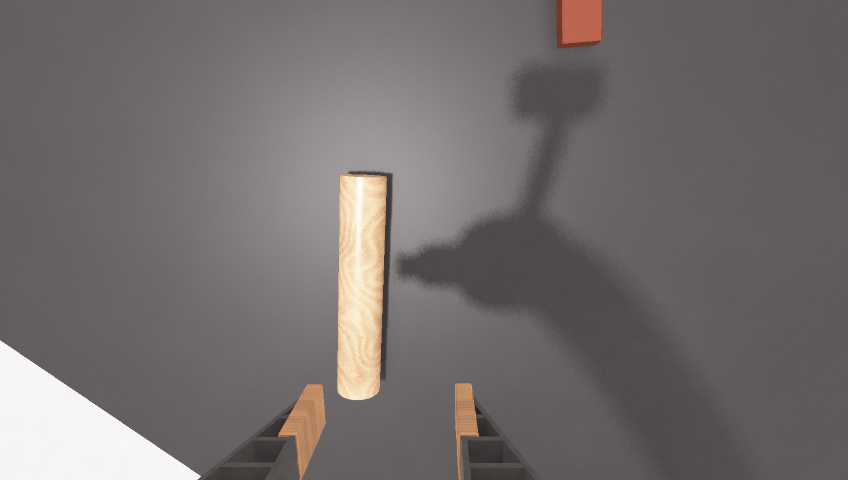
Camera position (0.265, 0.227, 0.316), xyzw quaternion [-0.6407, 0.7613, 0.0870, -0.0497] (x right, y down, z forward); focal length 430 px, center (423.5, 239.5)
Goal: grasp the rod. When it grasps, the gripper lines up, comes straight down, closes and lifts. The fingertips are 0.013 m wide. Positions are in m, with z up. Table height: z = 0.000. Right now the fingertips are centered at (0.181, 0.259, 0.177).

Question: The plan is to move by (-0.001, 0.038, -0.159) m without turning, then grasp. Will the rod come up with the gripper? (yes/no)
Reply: yes
